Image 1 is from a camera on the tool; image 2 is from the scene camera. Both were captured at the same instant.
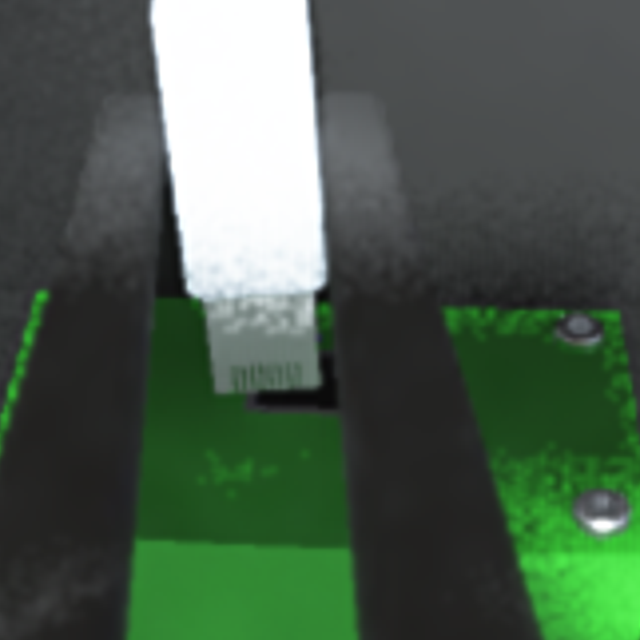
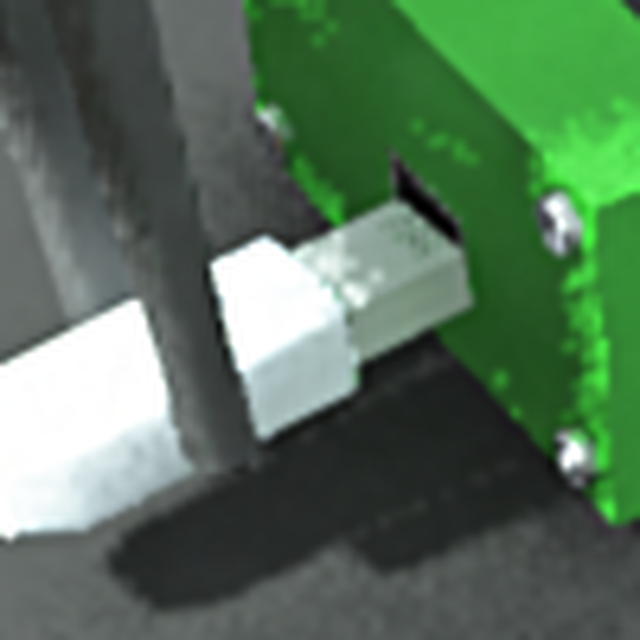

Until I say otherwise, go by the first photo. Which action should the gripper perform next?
Tilt the grasped part's back end 5° right, pivoting on its tip. Twist it 4° clockwise, as seen from its back end. Move the grasped part 4.9 mm right. Then push it straight in.
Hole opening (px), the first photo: x=310, y=387
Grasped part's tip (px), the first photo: x=267, y=373
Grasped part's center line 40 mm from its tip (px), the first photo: x=236, y=63
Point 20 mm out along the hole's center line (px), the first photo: x=313, y=244
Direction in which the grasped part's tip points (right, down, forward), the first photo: [0.09, 0.88, 0.47]
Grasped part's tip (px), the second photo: x=435, y=252
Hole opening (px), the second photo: x=428, y=220
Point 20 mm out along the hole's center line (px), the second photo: x=257, y=292
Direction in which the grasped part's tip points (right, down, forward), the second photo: [0.75, -0.50, 0.44]
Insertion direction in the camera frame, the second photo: [0.80, -0.44, 0.41]
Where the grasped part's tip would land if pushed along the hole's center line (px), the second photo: x=453, y=244
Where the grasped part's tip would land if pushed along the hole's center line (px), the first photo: x=267, y=387
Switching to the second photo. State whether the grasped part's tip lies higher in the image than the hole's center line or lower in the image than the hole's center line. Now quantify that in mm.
Lower, 3.2 mm
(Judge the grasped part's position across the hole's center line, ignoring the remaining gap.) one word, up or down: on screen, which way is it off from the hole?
down
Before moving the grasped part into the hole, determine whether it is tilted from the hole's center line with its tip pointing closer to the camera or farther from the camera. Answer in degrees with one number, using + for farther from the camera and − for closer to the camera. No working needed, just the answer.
3
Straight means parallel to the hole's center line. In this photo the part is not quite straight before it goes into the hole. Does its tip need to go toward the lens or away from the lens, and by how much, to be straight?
Toward the lens, 3°
